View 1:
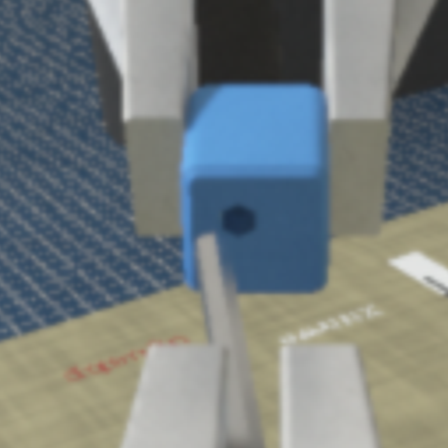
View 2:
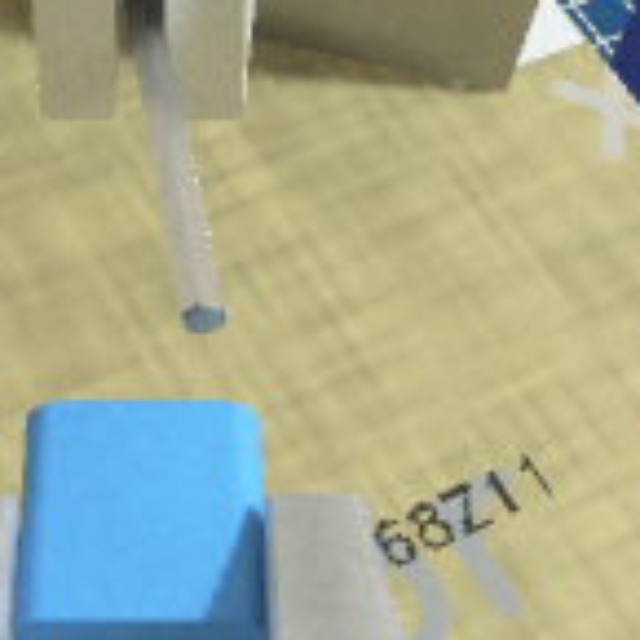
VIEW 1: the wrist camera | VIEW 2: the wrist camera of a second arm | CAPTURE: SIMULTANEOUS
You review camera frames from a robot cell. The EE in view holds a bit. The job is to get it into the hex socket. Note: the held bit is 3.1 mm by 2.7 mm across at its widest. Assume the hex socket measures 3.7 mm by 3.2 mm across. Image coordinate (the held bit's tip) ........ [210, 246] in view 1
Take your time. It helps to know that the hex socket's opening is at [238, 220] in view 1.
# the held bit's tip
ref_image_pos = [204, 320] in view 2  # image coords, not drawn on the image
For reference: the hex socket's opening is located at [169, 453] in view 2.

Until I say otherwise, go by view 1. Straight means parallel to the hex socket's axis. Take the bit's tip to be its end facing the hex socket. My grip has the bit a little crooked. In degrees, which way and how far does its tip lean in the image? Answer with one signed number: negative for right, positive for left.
7°

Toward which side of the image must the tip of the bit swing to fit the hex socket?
Right

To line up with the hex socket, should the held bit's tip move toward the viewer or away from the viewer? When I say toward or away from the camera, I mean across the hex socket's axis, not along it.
away

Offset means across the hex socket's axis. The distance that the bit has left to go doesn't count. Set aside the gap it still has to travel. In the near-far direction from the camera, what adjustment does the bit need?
Move it farther from the camera.

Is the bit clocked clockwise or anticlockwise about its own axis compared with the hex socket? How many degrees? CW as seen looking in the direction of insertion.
Can't tell exactly from this view: probably between 31 degrees clockwise and 1 degree clockwise. I'd look again from closer, or from another side.
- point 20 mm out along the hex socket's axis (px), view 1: [232, 351]
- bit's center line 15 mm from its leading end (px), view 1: [228, 350]
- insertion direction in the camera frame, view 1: [0.00, -0.56, 0.83]
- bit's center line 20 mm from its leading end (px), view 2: [163, 110]
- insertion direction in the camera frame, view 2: [0.00, 0.76, -0.65]
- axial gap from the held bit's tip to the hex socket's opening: 8.4 mm
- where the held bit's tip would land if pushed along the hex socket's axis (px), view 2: [205, 424]
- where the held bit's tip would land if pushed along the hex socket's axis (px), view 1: [214, 196]
